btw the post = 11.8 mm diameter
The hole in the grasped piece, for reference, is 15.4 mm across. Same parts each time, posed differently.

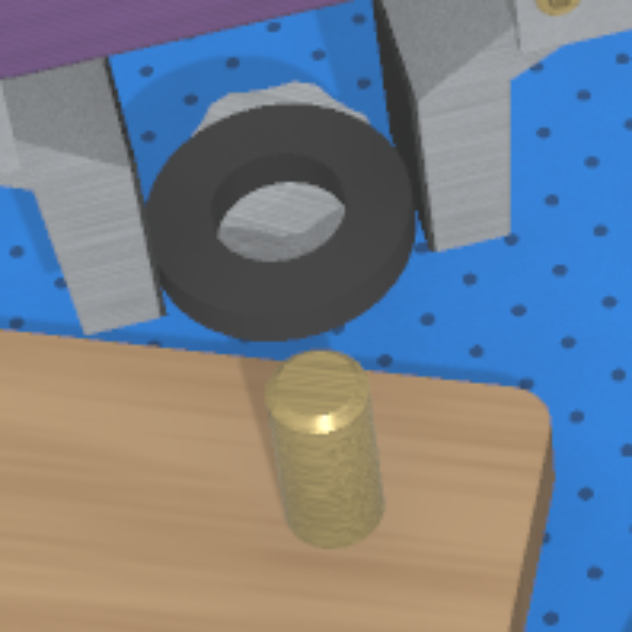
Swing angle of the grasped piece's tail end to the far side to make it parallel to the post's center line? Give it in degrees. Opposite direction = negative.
0.3

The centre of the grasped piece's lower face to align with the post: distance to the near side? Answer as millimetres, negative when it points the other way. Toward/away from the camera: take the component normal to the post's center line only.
15

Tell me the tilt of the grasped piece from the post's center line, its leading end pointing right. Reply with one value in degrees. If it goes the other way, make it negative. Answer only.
2.4
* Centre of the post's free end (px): x=316, y=383
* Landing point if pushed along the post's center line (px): x=291, y=282

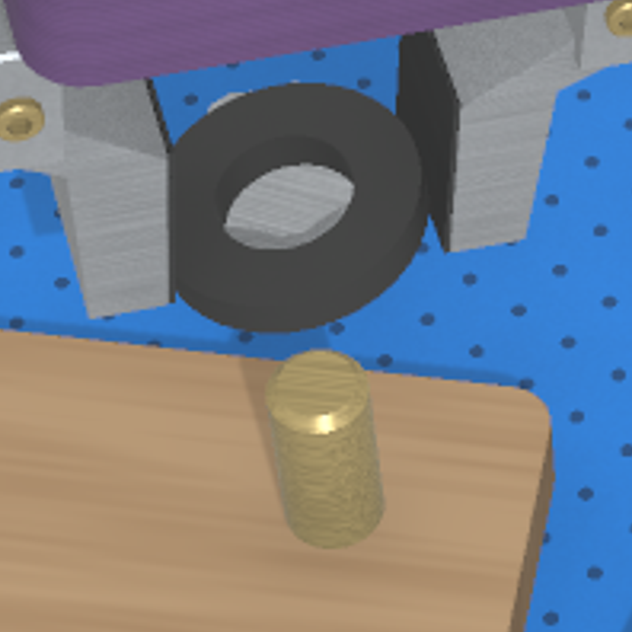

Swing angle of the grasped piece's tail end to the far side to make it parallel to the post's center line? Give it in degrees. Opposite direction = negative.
0.7

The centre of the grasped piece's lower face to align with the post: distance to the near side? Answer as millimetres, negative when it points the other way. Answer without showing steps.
5

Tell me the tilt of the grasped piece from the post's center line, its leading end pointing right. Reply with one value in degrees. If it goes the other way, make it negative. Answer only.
7.0
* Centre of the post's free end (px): x=316, y=383
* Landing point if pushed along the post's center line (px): x=312, y=350

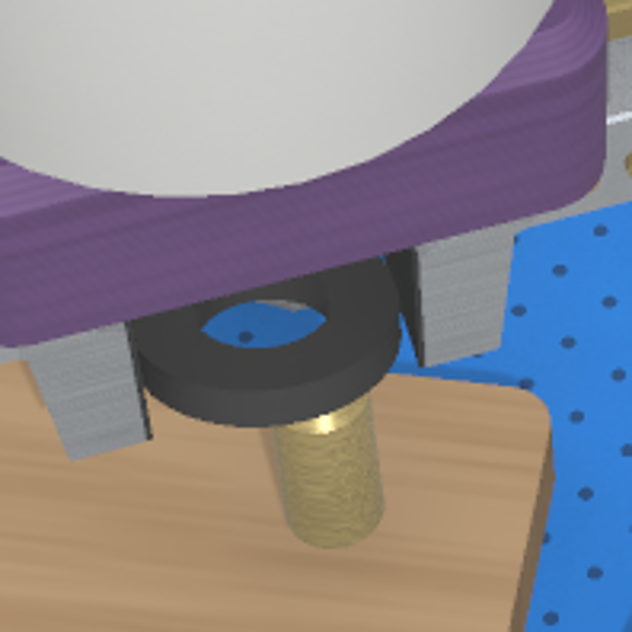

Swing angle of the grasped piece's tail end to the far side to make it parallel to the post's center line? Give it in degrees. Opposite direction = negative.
-14.4

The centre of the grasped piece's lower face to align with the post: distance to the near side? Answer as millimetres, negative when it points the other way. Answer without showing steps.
0

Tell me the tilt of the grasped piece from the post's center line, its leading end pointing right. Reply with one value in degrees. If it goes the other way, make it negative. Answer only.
-3.4
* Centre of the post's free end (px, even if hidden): x=316, y=383
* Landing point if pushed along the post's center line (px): x=273, y=392

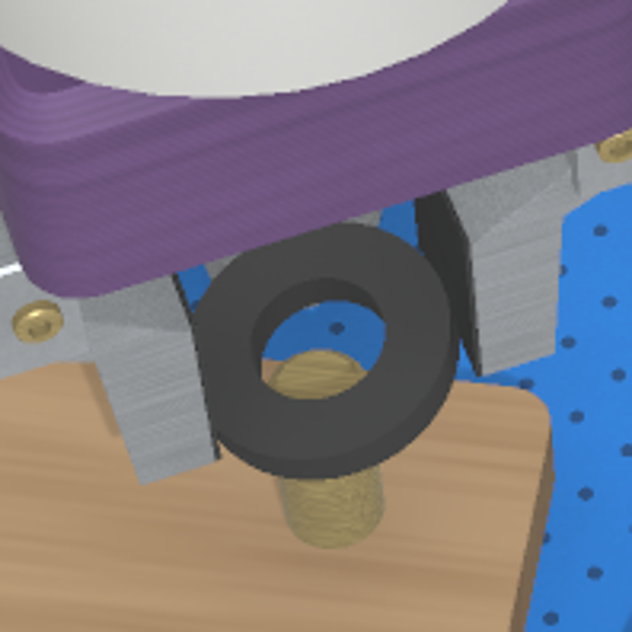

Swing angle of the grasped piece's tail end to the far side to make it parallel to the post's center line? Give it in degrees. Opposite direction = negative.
6.1

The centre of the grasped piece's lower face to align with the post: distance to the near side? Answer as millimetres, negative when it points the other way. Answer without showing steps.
0

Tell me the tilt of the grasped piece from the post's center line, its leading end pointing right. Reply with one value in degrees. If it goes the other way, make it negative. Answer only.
8.7
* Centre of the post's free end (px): x=316, y=383
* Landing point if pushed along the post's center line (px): x=330, y=379

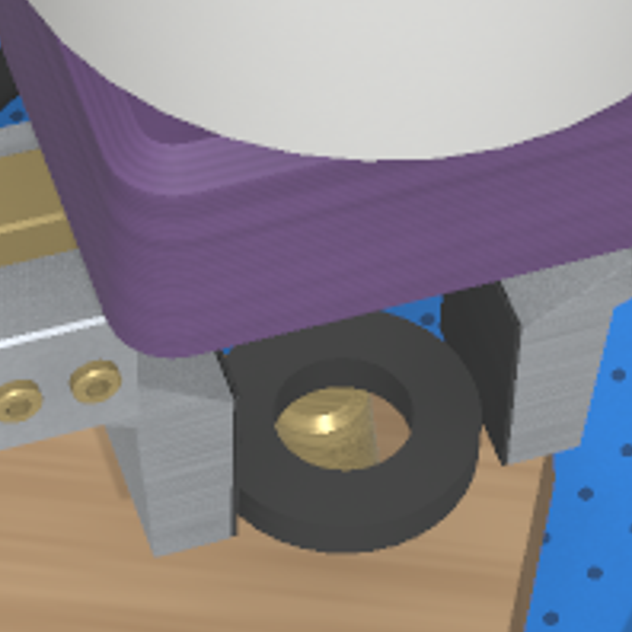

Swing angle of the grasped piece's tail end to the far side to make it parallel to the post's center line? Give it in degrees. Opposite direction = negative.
-0.8

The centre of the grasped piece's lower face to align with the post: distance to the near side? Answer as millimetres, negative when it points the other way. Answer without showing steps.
-12

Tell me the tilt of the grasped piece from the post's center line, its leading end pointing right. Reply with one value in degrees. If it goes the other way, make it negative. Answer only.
-6.8
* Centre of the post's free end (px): x=316, y=383
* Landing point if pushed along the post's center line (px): x=345, y=465

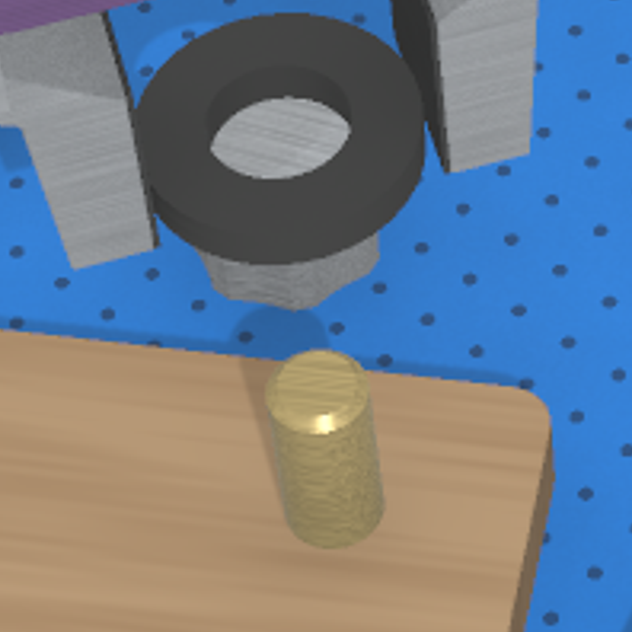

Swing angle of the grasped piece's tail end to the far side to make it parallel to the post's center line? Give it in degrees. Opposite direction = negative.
0.0

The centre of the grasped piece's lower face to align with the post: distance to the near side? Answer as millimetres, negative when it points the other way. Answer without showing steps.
0

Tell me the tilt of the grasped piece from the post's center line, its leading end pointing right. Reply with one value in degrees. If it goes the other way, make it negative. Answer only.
0.0
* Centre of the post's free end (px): x=316, y=383
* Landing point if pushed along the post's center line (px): x=316, y=383

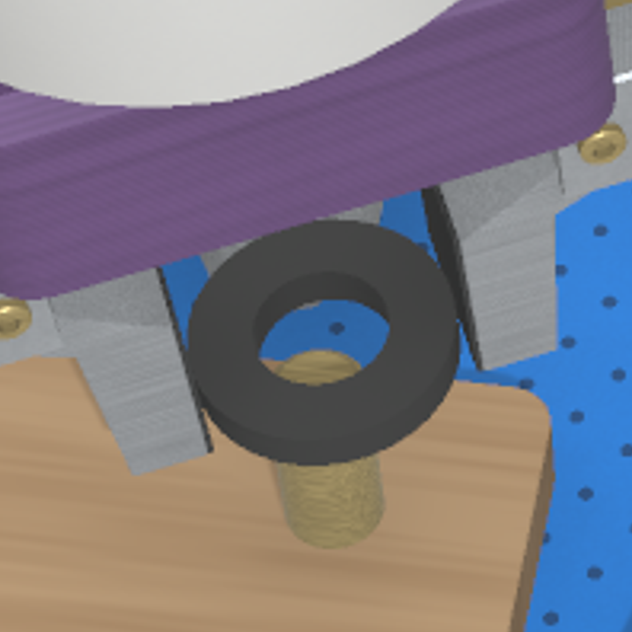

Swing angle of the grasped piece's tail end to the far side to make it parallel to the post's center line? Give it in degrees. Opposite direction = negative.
0.5

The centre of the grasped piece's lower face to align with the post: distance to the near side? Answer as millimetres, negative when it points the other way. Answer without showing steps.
0

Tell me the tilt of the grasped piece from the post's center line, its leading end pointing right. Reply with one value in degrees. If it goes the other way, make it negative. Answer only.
3.2
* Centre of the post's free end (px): x=316, y=383
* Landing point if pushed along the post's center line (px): x=330, y=378

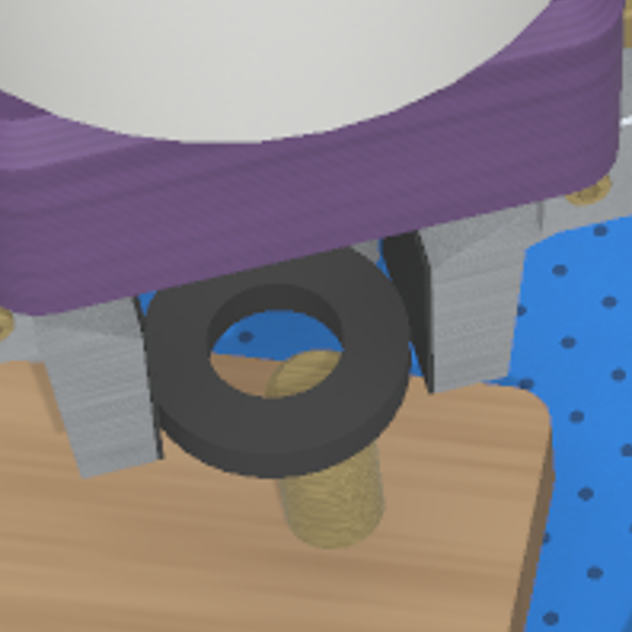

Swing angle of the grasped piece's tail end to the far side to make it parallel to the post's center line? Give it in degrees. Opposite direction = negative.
2.7

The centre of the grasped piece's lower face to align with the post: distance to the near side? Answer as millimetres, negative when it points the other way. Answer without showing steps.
2

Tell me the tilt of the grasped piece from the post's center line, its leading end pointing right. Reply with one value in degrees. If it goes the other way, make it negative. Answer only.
-2.5
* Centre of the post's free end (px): x=316, y=383
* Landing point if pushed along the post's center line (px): x=278, y=376
